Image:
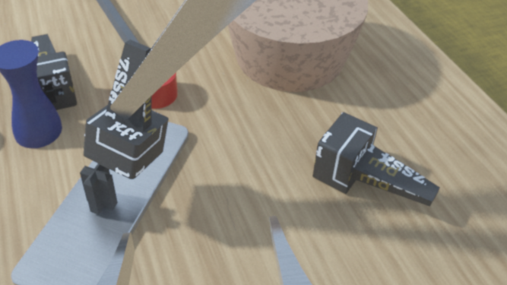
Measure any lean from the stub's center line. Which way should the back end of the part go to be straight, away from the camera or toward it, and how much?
Toward the camera, 8 degrees.
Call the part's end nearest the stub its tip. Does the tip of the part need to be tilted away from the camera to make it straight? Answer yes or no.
yes
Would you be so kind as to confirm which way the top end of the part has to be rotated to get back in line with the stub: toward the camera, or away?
Toward
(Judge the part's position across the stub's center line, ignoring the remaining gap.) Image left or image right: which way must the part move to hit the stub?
Image left
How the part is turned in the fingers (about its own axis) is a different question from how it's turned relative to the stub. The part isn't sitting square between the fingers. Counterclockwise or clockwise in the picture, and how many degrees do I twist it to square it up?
Counterclockwise, 16°
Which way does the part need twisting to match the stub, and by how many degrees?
Counterclockwise, 5°
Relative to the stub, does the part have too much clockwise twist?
Yes.
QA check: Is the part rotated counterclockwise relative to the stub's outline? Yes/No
No
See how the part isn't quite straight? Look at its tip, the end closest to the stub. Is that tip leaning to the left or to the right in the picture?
Left
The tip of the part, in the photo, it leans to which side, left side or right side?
left
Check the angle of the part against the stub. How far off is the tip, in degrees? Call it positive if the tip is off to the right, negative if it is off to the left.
-14°
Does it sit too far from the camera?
Yes.
